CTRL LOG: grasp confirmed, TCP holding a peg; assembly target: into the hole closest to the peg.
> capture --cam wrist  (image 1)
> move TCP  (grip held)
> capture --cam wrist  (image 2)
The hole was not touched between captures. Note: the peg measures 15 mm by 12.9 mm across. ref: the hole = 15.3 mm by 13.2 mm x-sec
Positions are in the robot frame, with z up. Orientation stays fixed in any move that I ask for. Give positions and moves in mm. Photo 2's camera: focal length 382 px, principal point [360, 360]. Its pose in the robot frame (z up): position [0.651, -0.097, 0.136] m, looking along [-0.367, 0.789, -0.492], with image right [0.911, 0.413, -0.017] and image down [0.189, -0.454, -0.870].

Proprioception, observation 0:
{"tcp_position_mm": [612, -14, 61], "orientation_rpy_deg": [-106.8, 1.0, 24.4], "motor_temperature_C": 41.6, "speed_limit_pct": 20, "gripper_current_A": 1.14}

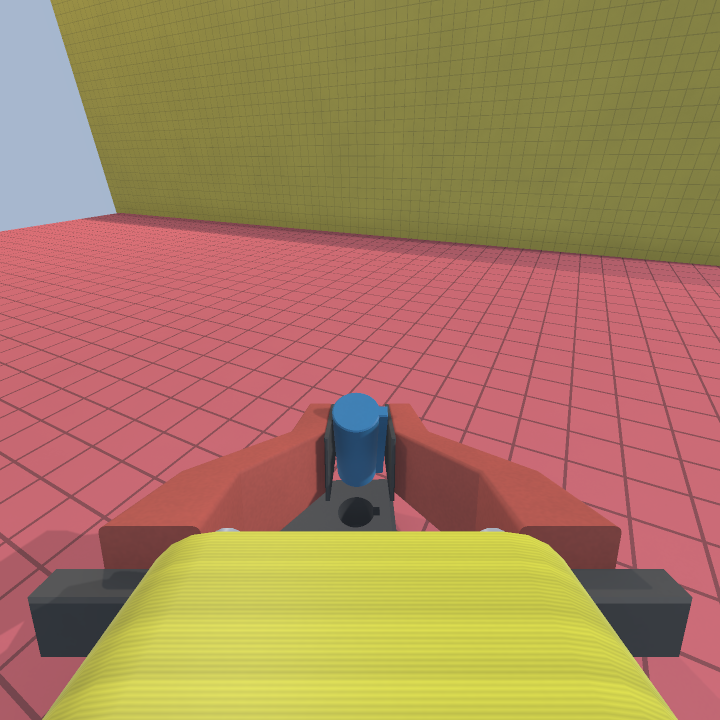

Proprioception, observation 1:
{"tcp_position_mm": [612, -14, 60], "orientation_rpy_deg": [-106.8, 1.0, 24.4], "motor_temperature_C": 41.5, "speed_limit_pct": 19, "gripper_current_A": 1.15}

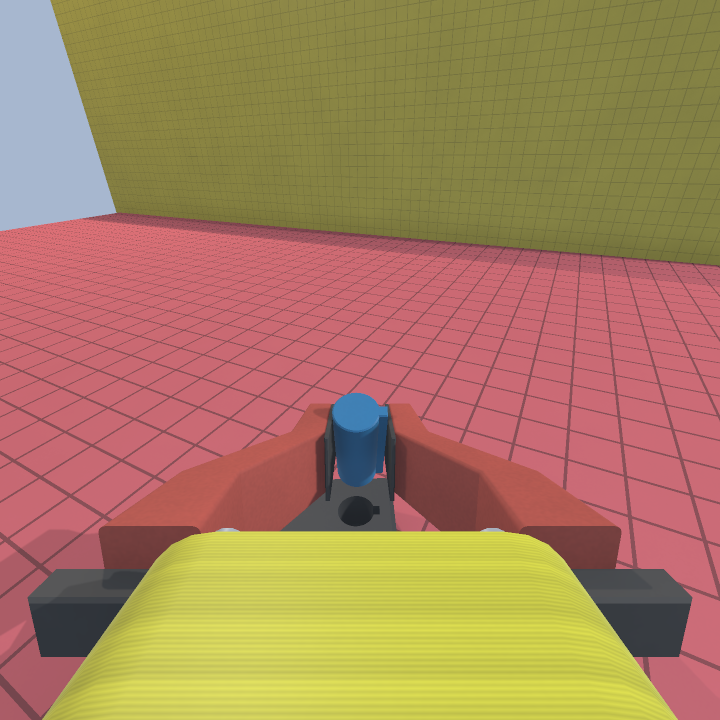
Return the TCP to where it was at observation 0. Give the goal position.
[612, -14, 61]
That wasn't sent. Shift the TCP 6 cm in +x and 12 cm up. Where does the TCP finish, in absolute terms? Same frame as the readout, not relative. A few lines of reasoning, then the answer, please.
Now at [612, -14, 60]
Move by [60, 0, 120]
x: 612 + 60 = 672
y: -14 + 0 = -14
z: 60 + 120 = 180
Answer: [672, -14, 180]
